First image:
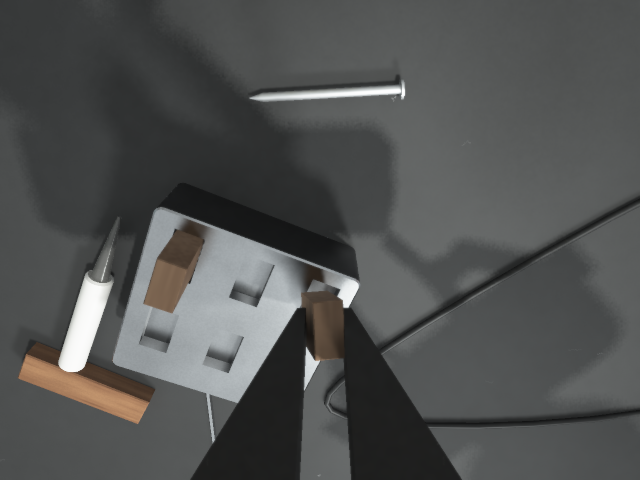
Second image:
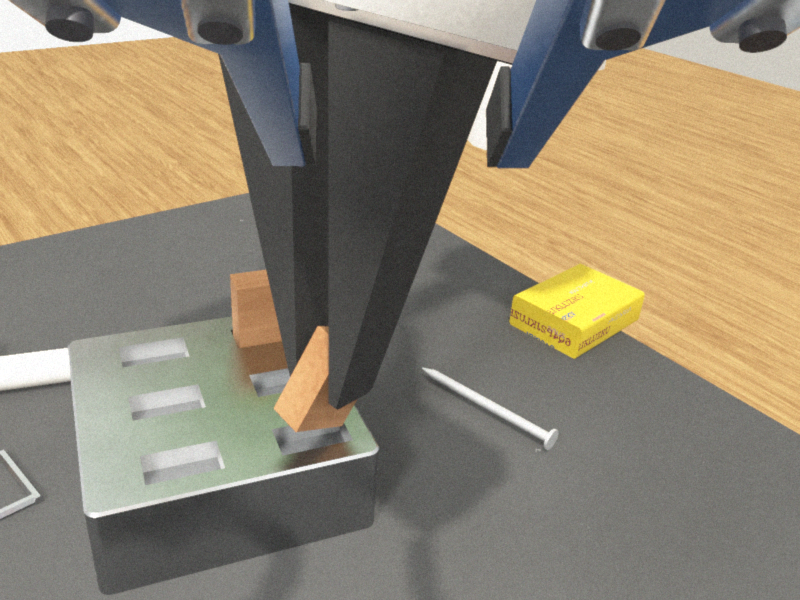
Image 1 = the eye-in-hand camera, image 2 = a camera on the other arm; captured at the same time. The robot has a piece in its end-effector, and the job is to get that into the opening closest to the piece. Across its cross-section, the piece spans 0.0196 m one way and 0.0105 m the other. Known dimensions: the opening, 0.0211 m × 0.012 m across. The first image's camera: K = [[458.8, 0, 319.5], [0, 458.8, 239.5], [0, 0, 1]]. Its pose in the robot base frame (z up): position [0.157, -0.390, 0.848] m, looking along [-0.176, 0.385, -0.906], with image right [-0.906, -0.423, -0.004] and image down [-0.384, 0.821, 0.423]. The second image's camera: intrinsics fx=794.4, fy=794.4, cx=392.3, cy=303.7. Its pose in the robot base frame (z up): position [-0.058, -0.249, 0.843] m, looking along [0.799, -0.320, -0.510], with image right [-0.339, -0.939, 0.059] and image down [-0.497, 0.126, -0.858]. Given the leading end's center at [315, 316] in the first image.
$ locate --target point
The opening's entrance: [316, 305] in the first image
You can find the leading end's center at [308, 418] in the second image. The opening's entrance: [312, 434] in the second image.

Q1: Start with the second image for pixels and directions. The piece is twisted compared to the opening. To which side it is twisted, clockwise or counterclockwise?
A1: Counterclockwise
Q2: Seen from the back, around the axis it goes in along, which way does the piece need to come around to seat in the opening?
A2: Clockwise
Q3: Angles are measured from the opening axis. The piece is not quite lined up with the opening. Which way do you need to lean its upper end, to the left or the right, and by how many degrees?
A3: To the left, 25°
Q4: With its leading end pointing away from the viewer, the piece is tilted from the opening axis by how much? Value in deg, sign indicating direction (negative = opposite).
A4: -8
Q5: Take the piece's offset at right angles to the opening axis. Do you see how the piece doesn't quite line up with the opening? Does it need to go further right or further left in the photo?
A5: It needs to go further right.
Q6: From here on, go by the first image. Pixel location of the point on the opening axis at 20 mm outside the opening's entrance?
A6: [316, 335]
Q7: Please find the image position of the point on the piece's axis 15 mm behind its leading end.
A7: [322, 323]
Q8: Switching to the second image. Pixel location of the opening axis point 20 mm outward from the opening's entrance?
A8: [312, 378]
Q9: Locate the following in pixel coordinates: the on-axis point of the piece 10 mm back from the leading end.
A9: [323, 390]
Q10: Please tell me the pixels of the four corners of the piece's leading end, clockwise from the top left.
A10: [273, 409], [319, 404], [341, 427], [295, 433]
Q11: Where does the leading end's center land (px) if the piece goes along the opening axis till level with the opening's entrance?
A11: [308, 435]
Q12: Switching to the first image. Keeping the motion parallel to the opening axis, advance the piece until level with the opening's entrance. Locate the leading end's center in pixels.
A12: [315, 307]
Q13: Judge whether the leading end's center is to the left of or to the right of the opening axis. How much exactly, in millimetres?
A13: 0.5 mm left
